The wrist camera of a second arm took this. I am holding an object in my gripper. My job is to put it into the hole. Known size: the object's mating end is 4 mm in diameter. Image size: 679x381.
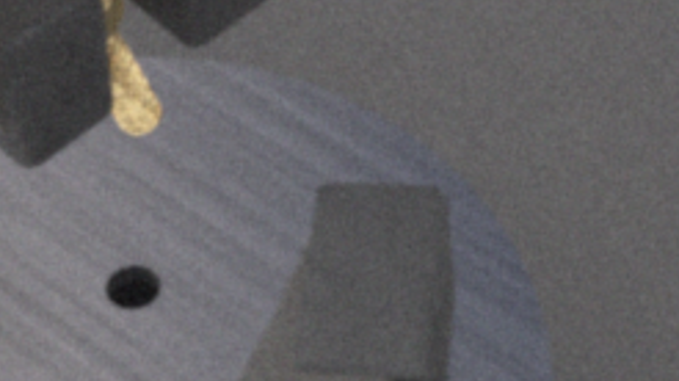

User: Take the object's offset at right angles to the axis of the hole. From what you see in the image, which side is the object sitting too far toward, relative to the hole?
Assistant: The right
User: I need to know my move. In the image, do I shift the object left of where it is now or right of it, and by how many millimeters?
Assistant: Left of it, 3.0 mm
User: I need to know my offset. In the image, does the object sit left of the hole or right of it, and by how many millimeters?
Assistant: Right of it, 3.0 mm
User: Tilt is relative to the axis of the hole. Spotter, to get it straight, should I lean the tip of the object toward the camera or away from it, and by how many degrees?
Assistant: Toward the camera, 10.4°
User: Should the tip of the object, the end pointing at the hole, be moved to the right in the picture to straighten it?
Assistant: No
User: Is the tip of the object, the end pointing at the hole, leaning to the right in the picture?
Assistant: Yes
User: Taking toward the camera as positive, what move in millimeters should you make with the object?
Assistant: -2.7 mm
